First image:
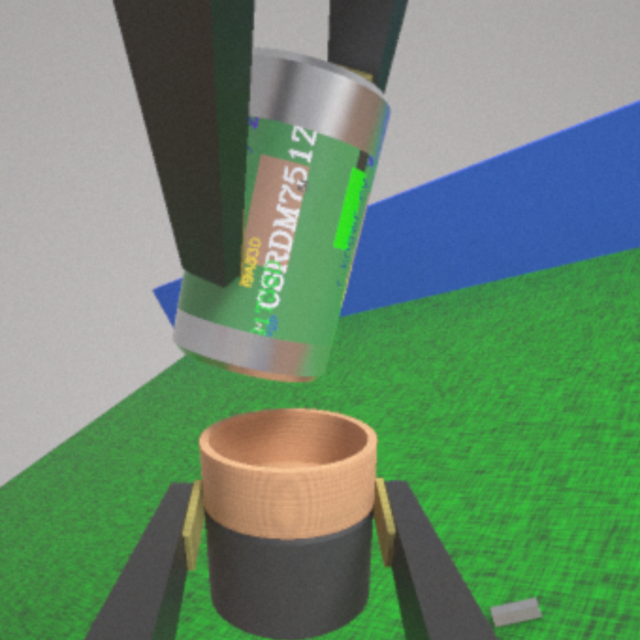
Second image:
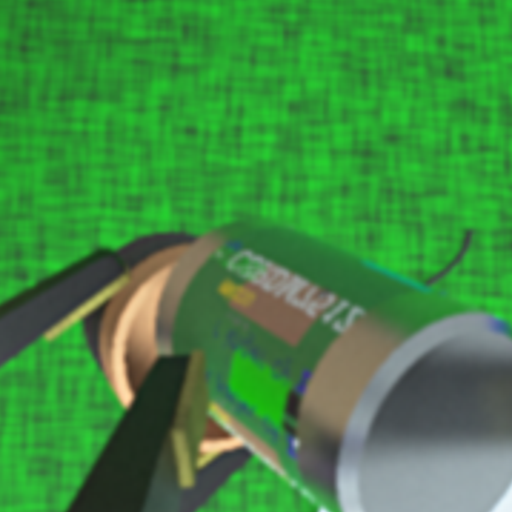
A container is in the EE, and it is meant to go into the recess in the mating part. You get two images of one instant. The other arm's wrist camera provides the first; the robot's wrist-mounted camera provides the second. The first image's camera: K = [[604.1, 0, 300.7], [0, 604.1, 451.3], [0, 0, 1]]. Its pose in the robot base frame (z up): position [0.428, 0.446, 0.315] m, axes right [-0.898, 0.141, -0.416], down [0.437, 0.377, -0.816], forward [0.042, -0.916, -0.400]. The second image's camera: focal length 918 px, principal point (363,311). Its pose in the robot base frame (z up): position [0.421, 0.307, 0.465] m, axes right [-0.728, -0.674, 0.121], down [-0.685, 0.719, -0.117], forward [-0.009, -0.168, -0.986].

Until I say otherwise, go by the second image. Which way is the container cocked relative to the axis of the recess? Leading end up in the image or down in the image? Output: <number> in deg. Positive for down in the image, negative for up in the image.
-9
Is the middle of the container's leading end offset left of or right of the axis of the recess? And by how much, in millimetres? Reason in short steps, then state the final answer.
Leading end at (241,310), recess at (216,353)
Gap along the axis ≈ 17.7 mm
Pushed straight in, it lands at (218,296)
Its miss has a component of 2.9 px right
Scale that way ≈ 4.41 px/mm
Offset = 2.9 / 4.41 = 0.7 mm
Answer: 0.7 mm right
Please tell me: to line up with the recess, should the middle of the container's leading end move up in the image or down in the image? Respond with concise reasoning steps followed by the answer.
Leading end at (241,310), recess at (216,353)
Gap along the axis ≈ 17.7 mm
Pushed straight in, it lands at (218,296)
Its miss has a component of 57.3 px up in the image
Scale that way ≈ 4.41 px/mm
Offset = 57.3 / 4.41 = 13.0 mm
Answer: down
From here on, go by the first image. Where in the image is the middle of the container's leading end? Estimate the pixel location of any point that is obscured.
(248,361)
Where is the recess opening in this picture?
(288,436)
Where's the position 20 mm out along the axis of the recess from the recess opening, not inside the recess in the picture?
(287,360)
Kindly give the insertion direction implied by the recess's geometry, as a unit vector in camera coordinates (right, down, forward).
[0.00, 0.92, 0.38]
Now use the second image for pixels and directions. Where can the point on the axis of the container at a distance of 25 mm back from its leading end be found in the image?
(308,352)
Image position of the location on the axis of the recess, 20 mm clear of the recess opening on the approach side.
(243,375)
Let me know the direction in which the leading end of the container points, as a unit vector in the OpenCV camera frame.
[-0.59, -0.30, 0.75]
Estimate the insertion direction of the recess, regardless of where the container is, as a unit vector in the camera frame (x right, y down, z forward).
[-0.42, -0.18, 0.89]
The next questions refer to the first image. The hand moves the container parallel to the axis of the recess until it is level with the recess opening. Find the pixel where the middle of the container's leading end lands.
(250,425)
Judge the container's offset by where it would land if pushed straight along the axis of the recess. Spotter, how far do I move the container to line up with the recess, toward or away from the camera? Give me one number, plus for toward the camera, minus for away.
+8.4 mm
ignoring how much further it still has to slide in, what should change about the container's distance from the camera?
make it closer
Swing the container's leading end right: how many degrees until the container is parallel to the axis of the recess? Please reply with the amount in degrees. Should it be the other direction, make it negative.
14
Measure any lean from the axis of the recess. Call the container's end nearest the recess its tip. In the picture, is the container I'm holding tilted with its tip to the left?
Yes
